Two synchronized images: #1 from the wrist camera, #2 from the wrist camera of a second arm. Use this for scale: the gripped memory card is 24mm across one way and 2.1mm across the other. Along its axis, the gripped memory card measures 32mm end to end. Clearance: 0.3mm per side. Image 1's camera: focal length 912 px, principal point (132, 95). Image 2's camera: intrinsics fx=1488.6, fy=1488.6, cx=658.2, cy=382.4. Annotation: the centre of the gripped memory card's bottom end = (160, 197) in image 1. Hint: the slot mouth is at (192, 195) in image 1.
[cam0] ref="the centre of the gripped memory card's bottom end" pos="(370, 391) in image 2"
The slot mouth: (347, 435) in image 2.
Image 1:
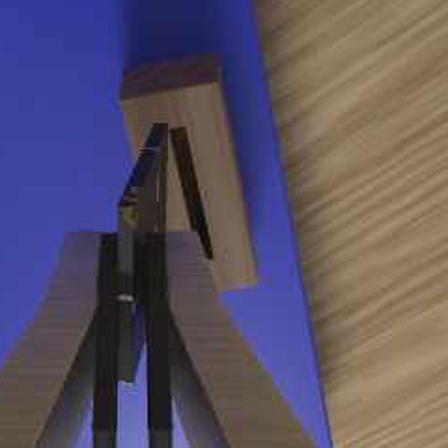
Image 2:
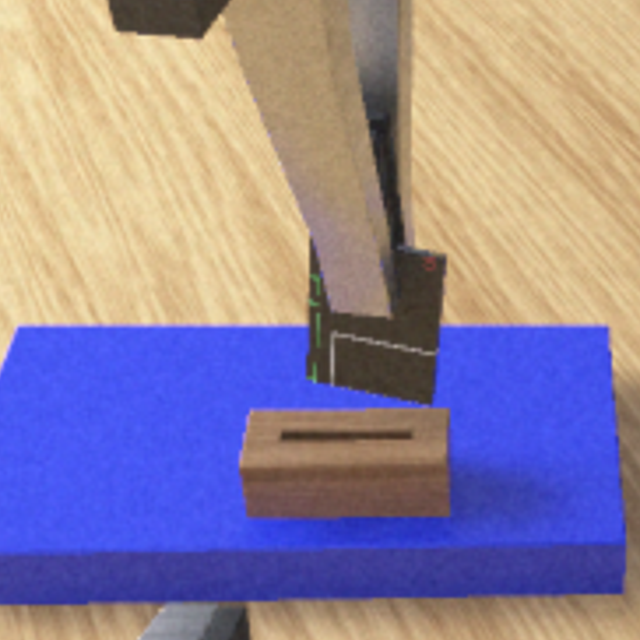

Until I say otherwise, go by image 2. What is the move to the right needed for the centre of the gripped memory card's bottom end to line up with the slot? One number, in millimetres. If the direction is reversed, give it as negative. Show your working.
Leading end at (370, 391), slot at (347, 435)
Gap along the axis ≈ 7.4 mm
Pushed straight in, it lands at (372, 420)
Its miss has a component of 27.2 px to the right
Scale that way ≈ 5.4 px/mm
Offset = 27.2 / 5.4 = 5.0 mm
Final answer: -5.0
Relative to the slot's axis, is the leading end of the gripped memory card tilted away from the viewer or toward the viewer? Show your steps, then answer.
If it were straight, the gripped memory card would be seen about 49° from end-on
It's seen about 54° from end-on
Its back end leans 54 - 49 = 5° away from the viewer, so its leading end points toward the viewer
Final answer: toward
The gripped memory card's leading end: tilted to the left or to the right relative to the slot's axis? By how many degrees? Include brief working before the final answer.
Leading end at (370, 391)
10 mm back along its center line: (373, 346)
If it were straight, that would be at (366, 349)
The difference has a component of 6.6 px to the right
At about 5.57 px/mm, that's 6.6 / 5.57 = 1.2 mm
Its back end leans asin(1.2 / 10) = 7° that way, so its leading end points to the left
Final answer: left, 7°
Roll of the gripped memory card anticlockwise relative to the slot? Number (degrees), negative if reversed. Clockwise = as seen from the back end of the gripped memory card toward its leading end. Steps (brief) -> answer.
Across its leading end, its midline runs from (307, 378) to (433, 404)
Matched to the slot, that would run from (304, 386) to (435, 396)
So it's rolled about 13° clockwise
Final answer: -13
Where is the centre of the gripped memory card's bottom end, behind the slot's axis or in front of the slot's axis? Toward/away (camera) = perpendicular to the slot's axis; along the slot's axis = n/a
behind
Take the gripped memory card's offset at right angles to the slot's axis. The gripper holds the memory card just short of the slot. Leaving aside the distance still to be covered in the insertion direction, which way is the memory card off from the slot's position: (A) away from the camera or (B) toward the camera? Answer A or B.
A
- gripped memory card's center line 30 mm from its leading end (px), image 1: (128, 290)
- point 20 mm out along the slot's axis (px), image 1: (193, 261)
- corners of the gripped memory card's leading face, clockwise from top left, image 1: (154, 122), (168, 123), (165, 268), (152, 267)
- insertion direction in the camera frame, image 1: [0.05, -0.36, 0.93]
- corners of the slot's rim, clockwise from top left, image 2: (280, 431), (413, 430), (413, 439), (279, 441)
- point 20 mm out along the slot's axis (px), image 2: (338, 353)
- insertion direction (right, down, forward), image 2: [-0.06, 0.76, 0.65]
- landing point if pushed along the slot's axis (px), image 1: (161, 175)
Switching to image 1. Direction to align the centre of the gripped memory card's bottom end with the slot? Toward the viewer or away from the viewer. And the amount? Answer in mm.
away, 3.5 mm
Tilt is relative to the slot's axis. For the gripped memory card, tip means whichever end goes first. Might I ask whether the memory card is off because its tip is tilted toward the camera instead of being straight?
No
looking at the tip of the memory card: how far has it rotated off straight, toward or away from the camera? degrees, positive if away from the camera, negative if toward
+5°
